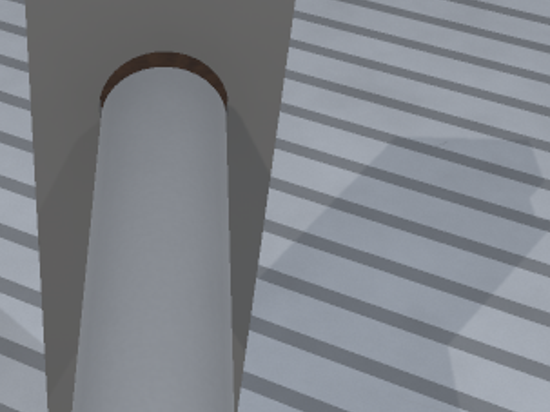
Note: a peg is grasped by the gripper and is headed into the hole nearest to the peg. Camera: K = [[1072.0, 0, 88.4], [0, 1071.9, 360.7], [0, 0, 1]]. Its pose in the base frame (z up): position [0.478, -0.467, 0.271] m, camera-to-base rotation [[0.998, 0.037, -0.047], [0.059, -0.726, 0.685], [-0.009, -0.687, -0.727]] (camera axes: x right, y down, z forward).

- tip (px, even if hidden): (163, 113)
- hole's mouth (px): (163, 109)
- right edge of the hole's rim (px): (228, 109)
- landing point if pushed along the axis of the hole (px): (163, 101)
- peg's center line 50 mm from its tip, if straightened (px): (159, 322)

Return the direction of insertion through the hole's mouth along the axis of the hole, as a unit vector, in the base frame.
[0.00, 1.00, 0.00]

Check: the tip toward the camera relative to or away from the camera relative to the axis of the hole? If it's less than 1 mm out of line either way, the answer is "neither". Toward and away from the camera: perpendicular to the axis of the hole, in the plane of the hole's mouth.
toward

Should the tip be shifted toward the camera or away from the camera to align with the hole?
away

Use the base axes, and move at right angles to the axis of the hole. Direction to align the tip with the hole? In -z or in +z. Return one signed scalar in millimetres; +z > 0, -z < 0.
-1.5

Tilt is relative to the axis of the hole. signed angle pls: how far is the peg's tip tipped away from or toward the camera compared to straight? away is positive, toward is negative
-2°

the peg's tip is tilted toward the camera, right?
yes
